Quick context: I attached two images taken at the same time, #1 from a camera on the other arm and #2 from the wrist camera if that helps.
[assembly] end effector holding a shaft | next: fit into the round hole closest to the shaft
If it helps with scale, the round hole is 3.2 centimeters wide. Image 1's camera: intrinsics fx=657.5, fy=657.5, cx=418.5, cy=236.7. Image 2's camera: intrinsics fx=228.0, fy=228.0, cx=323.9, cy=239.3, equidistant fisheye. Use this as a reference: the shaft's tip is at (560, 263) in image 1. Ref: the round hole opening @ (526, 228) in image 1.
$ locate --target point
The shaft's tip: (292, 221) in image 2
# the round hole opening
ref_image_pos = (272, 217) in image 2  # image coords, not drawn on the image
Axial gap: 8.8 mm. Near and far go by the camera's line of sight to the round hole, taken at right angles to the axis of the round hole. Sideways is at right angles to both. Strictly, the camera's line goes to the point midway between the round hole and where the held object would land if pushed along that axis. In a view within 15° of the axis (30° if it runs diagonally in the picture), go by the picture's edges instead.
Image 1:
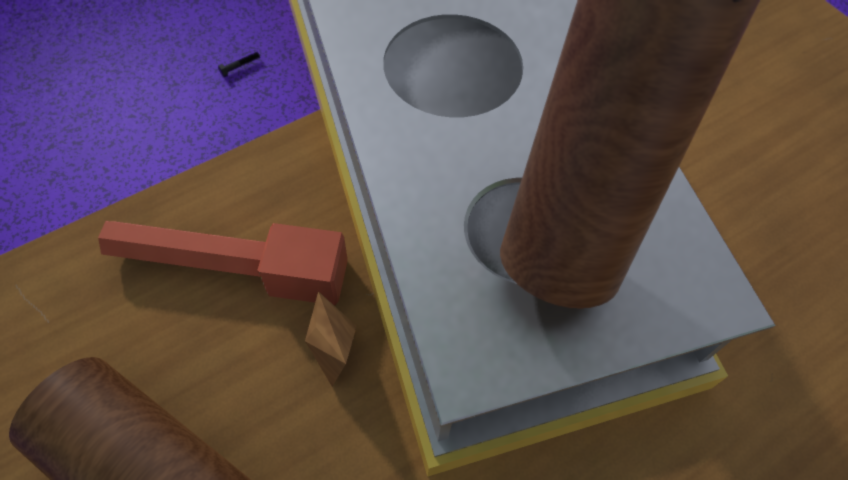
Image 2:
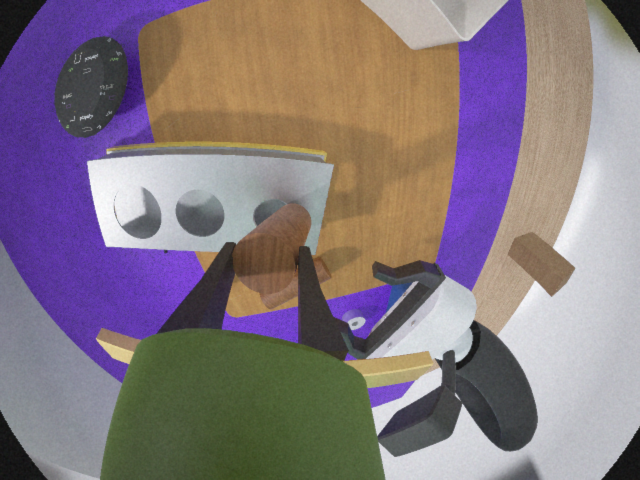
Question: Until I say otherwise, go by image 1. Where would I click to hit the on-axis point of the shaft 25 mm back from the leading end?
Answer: (592, 182)

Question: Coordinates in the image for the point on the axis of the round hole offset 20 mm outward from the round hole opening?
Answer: (539, 187)

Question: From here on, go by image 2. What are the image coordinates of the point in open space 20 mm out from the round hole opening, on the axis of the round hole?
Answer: (273, 229)

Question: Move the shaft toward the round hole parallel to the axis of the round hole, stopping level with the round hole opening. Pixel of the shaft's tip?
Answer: (291, 217)

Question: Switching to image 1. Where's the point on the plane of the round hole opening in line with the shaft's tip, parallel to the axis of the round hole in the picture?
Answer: (553, 279)

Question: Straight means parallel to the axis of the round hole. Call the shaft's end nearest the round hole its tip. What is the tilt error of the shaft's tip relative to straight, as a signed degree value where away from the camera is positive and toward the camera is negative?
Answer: -22°

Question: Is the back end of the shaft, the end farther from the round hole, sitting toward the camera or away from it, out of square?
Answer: Away from it

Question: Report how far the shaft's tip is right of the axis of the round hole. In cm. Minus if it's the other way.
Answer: 1.14

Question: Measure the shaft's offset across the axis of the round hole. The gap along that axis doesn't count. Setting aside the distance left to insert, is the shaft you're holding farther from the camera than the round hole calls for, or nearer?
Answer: Nearer

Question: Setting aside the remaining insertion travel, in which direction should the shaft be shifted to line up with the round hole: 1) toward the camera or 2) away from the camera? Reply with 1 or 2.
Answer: 2

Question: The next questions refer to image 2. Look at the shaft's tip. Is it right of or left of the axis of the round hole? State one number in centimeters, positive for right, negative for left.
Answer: 1.62

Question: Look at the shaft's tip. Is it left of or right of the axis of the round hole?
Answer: right
